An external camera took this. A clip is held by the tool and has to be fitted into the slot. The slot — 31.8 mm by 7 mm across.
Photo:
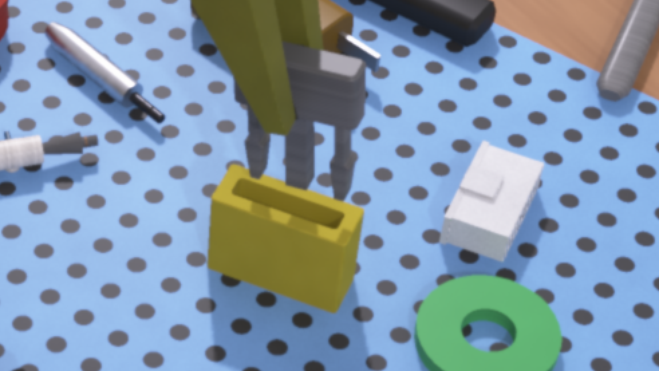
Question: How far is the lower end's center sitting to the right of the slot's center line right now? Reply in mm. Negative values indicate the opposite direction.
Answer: 2.8
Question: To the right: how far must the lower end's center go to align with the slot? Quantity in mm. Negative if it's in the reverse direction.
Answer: -2.8
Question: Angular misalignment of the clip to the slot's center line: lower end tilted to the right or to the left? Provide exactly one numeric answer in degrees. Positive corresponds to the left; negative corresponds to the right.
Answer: -5
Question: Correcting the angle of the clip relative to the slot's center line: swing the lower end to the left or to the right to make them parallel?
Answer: Left
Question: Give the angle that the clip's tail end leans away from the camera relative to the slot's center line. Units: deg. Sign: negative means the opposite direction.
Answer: 3
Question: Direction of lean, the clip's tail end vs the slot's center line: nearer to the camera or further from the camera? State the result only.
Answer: Further
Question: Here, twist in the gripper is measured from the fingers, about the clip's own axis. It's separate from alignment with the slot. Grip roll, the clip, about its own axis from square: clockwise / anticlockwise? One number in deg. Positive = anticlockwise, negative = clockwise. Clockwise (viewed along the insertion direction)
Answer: 1
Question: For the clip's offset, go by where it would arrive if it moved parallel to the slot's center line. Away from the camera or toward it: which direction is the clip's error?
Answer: Away from the camera.
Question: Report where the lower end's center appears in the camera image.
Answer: [300, 182]
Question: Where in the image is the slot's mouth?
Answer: [287, 203]
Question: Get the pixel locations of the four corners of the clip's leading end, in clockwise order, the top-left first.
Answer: [257, 163], [351, 187], [343, 201], [249, 177]
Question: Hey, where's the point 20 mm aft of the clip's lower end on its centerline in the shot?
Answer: [299, 127]
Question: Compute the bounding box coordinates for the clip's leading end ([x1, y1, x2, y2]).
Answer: [249, 163, 351, 201]
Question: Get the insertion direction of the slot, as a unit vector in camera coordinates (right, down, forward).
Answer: [0.02, 0.64, 0.77]
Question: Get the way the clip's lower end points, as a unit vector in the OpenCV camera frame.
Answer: [0.10, 0.69, 0.72]
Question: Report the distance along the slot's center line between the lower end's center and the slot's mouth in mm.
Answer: 6.5 mm
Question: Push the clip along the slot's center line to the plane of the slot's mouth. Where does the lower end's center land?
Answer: [298, 198]
